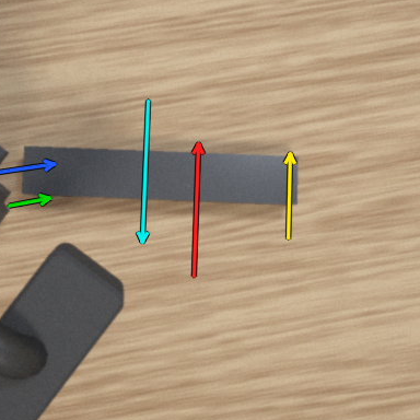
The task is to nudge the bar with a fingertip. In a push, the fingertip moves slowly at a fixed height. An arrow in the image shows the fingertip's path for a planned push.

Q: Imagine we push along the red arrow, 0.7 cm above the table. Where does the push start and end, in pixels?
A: From [193, 275] to [198, 144]

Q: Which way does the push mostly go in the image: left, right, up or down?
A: up

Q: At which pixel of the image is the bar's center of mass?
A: [160, 176]

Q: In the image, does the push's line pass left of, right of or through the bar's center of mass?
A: Right of it

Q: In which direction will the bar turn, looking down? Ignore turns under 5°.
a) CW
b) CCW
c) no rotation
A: b
